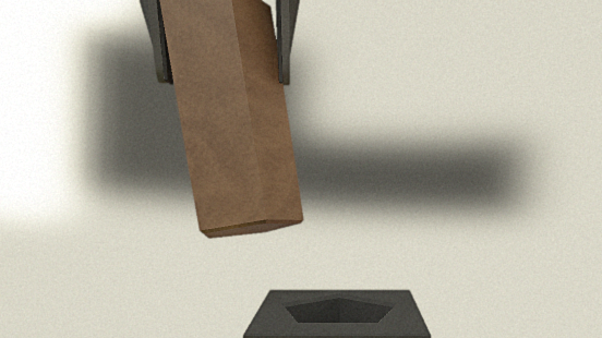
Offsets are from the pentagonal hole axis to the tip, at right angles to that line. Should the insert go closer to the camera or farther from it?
Closer
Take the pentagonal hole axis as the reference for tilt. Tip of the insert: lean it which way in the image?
Left
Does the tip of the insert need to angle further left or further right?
Further left
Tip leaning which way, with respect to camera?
Toward the camera.
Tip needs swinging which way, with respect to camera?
Away from the camera.
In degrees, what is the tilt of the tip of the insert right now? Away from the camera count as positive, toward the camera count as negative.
-12°
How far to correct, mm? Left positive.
-24.1 mm
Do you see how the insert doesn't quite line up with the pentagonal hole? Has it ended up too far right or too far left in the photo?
It's ended up too far left.
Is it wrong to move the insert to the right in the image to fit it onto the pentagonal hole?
No
